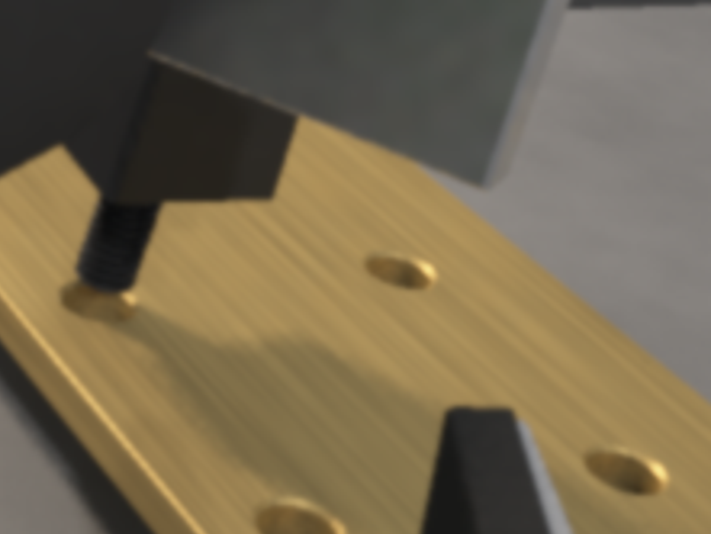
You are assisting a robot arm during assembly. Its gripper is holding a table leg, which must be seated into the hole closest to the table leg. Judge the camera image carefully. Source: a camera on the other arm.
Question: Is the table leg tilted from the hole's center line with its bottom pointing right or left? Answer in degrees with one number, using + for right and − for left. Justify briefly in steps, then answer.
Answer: Bottom at x=103, y=277
30 mm back along its center line: x=162, y=106
If it were straight, that would be at x=144, y=97
The difference has a component of 20.3 px right
At about 6.94 px/mm, that's 20.3 / 6.94 = 2.9 mm
Its top leans asin(2.9 / 30) = 6° that way, so its bottom points left
=> -6

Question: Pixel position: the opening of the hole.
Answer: x=97, y=301

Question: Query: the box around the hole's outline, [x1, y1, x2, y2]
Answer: [62, 282, 133, 320]

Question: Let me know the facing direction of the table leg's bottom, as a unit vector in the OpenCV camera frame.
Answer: [-0.25, 0.74, 0.62]

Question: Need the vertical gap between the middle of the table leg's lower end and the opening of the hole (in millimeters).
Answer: 4.1 mm

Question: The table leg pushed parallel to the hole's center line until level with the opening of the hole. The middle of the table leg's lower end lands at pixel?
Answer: x=98, y=300

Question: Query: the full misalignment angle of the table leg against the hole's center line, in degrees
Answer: 6°
